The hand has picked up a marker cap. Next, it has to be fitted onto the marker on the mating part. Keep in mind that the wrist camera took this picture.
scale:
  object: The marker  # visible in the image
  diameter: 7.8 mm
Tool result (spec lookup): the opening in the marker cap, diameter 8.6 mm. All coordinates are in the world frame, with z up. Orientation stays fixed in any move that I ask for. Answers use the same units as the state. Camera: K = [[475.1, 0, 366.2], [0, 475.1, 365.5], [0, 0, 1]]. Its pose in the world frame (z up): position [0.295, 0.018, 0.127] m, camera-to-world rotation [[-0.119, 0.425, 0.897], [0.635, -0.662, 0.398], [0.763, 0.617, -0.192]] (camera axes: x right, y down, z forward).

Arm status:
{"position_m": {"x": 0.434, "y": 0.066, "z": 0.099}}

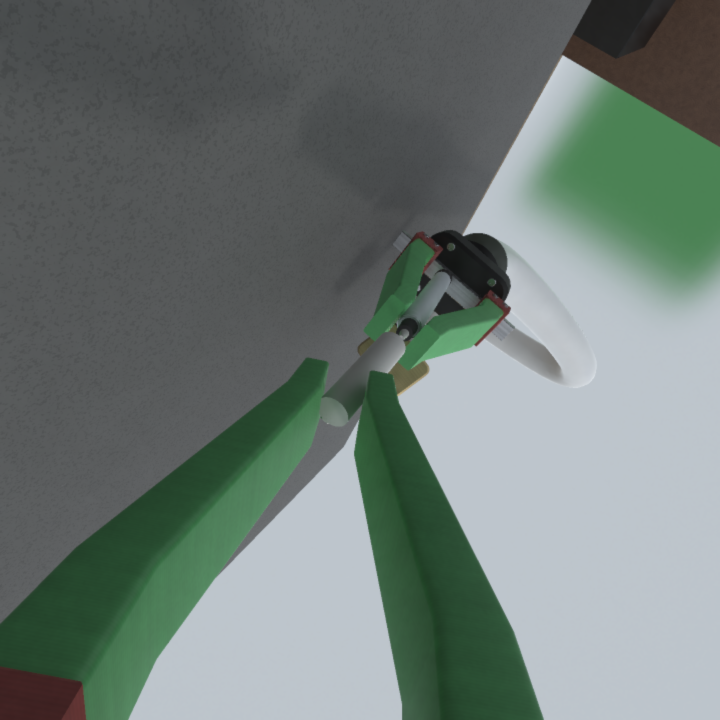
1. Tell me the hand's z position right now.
0.099 m

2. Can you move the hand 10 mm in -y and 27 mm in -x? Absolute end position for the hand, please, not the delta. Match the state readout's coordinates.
{"x": 0.407, "y": 0.056, "z": 0.099}
